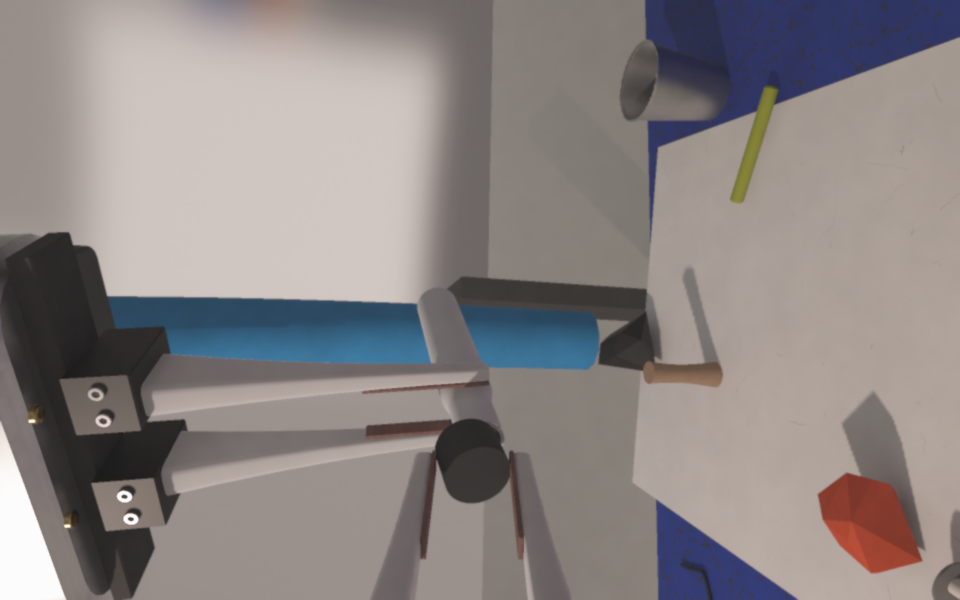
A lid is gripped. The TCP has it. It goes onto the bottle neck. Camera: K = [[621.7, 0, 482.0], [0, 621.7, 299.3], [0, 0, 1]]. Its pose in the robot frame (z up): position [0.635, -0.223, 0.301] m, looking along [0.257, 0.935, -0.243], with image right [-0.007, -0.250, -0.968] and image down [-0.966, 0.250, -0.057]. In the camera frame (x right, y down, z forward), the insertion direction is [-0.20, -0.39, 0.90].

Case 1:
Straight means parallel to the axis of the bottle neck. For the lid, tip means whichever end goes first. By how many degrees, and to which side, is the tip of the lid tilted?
4° to the left

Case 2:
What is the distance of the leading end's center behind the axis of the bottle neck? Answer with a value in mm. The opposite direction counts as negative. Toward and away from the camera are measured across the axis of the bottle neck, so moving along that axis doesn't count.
-1.4

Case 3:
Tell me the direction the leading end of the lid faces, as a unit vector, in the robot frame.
[0.60, 0.80, 0.06]

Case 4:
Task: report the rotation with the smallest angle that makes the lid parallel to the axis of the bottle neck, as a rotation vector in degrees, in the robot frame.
[-3, 2, -1]

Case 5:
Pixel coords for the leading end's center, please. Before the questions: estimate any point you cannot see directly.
x=465, y=445

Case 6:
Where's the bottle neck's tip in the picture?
x=482, y=442

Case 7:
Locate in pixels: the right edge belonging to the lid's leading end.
x=495, y=433

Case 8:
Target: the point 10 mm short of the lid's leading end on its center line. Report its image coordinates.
x=474, y=467

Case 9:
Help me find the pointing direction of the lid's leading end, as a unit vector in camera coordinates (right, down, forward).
[-0.26, -0.38, 0.89]

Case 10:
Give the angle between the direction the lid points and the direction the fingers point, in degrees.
17°

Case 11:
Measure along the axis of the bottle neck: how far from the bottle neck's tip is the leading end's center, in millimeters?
0.9 mm

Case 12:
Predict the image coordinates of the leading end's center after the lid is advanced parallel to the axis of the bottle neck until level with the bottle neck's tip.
x=465, y=443

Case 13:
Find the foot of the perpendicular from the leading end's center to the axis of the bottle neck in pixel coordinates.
x=482, y=443
